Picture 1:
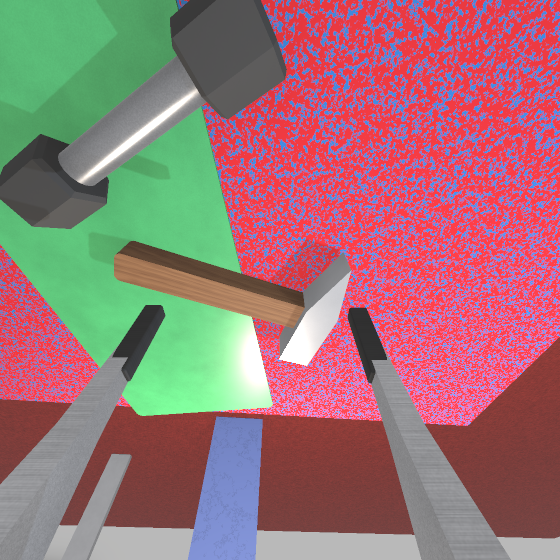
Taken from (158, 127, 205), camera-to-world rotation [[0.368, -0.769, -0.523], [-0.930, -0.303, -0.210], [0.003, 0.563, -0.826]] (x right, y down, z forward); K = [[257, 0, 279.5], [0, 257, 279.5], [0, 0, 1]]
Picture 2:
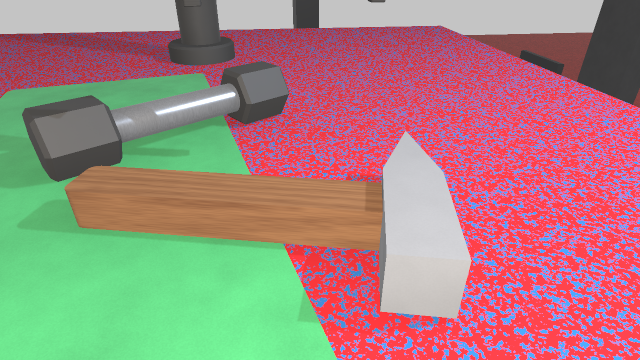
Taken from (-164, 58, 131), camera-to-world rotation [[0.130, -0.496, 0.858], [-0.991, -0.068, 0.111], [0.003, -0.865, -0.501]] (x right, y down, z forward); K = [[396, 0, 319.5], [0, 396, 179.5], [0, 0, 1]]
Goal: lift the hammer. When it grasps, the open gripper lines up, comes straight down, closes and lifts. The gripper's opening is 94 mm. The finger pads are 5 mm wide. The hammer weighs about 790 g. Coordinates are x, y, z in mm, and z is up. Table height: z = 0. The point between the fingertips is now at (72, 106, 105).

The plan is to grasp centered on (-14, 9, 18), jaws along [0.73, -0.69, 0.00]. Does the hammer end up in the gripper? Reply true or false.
false
